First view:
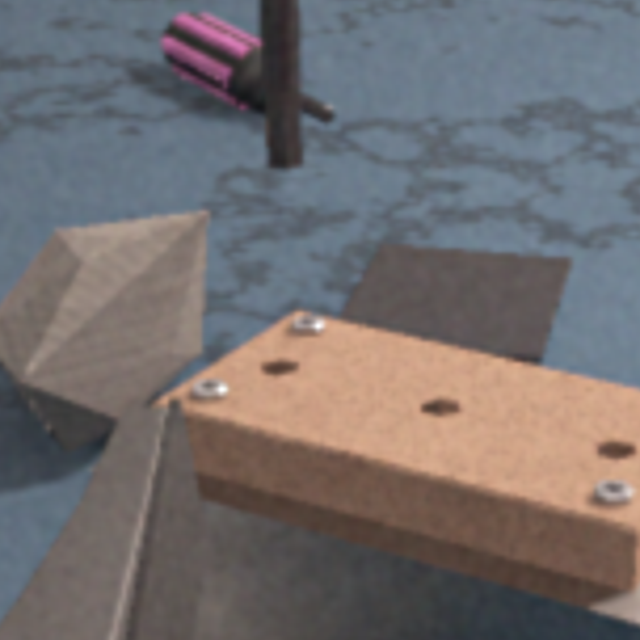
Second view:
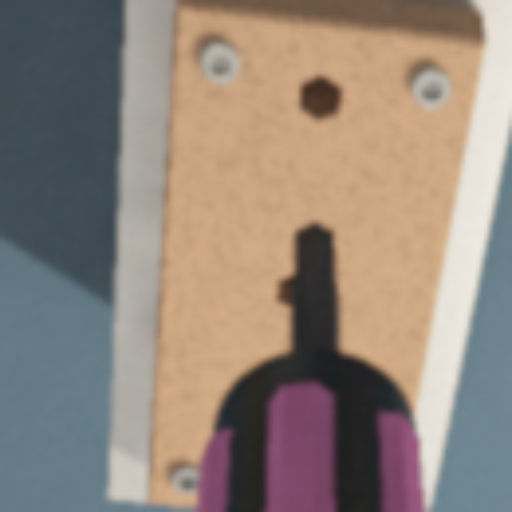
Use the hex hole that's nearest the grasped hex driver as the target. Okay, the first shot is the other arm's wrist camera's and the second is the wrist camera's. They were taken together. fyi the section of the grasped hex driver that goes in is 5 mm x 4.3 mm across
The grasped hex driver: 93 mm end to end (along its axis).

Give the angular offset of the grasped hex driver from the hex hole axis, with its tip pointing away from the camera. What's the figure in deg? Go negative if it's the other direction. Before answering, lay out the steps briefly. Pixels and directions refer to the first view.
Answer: If it were straight, the grasped hex driver would be seen about 72° from end-on
It's seen about 72° from end-on
Its back end leans 72 - 72 = 0°
Answer: 0
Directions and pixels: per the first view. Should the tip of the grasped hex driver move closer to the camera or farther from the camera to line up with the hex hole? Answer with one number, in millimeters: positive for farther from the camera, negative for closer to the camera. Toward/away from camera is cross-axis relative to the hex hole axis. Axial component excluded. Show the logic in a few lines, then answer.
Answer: The first view: tip at (284, 164), hex hole at (278, 367)
The second view: tip at (314, 241), hex hole at (319, 98)
Let g be the gap along the axis, d the offset away from the first view's camera, and s the offset to the right in the first view
s ≈ 1.8 mm
In the first view it looks 25.4 mm out along the axis: 0.91 g + 0.42 d = 25.4
In the second view it looks -0.6 mm across the axis (right is positive): 0.9 d + 0.44 s = -0.6
Solving: g = 28.6 mm, d = -1.5 mm
Answer: 1.5
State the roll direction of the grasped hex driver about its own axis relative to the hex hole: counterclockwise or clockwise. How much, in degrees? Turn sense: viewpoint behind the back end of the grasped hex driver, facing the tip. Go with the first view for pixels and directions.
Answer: Counterclockwise, 7°
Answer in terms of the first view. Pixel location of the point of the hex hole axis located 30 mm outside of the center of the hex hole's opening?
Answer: (269, 151)
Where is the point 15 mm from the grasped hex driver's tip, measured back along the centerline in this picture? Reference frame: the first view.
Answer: (280, 46)
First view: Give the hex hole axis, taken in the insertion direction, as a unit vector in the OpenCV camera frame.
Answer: [-0.03, 0.88, 0.48]
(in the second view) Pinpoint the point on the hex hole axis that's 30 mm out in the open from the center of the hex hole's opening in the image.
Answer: (320, 226)
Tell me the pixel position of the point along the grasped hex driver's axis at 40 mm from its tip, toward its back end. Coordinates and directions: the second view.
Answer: (315, 467)
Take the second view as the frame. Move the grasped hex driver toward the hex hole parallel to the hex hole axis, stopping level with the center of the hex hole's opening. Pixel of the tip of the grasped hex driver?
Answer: (314, 118)
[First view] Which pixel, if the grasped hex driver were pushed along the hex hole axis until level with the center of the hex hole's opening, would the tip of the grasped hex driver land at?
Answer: (291, 371)
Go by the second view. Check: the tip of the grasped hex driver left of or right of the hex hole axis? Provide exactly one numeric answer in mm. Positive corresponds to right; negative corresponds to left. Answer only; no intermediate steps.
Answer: -0.6
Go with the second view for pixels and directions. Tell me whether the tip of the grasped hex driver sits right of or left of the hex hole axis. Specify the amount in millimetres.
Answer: Left, 0.6 mm
